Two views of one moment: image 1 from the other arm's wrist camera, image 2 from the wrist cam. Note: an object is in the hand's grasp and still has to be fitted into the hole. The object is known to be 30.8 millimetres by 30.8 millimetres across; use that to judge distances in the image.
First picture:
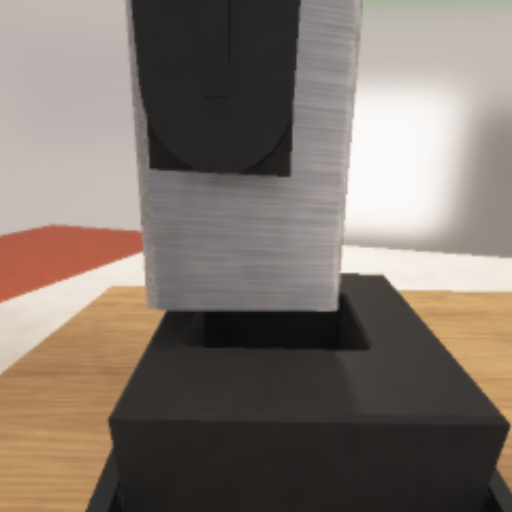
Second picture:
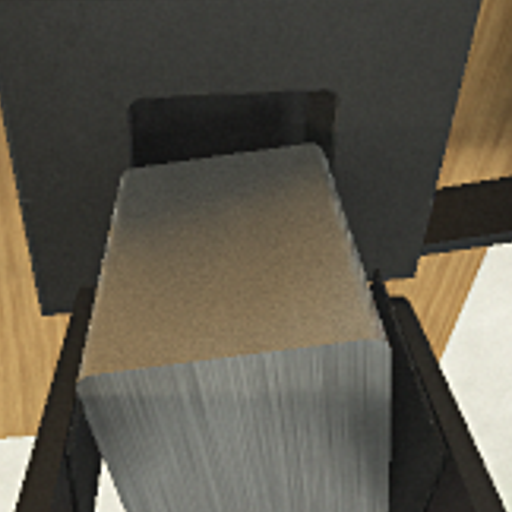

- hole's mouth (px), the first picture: (275,314)
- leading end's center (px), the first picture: (237,296)
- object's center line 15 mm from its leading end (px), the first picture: (237,209)
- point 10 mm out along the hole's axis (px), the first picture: (278,261)
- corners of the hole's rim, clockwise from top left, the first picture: (203,287), (343,292), (372,350), (181,345)
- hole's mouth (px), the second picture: (234,193)
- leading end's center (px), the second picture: (234,243)
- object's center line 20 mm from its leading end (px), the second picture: (239,320)
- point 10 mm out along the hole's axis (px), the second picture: (248,224)
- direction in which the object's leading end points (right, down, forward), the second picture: [-0.05, -0.62, 0.78]
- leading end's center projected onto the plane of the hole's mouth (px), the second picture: (230,233)
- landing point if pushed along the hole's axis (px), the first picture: (237,312)
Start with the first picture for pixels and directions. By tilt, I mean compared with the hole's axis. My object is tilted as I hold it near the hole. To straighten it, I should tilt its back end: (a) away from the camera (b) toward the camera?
b
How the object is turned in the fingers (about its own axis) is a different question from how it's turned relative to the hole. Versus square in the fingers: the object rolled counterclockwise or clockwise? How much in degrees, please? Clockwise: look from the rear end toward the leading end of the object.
11.8 degrees counterclockwise
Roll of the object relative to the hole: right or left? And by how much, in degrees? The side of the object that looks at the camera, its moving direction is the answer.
9.5 degrees right
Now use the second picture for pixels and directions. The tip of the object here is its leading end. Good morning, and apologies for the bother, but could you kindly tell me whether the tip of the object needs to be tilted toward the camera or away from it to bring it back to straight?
Toward
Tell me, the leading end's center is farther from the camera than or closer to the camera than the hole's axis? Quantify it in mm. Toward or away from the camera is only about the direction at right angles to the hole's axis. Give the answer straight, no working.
6.8 mm farther
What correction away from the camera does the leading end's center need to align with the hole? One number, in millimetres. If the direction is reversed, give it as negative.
-6.8
